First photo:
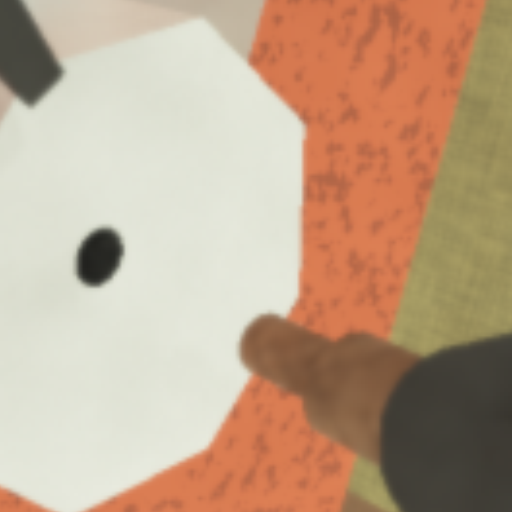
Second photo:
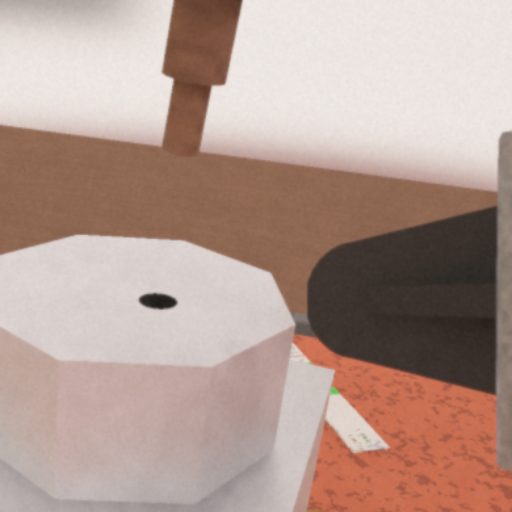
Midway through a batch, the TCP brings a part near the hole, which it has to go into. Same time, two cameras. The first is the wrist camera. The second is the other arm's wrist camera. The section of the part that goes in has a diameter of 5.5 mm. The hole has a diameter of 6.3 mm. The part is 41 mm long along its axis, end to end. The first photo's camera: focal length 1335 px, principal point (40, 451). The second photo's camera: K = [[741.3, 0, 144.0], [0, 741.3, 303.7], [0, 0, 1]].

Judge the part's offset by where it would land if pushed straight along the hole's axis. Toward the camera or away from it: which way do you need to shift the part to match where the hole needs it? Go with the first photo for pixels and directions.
Away
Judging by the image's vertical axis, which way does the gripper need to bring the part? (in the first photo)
Up
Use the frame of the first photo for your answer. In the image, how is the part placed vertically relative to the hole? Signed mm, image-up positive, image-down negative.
-0.7 mm
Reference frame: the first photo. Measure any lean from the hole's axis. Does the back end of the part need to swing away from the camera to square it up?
Yes
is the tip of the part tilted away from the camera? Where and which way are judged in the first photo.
yes
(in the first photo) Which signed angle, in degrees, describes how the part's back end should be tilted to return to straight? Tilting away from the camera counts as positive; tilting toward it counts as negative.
+6°
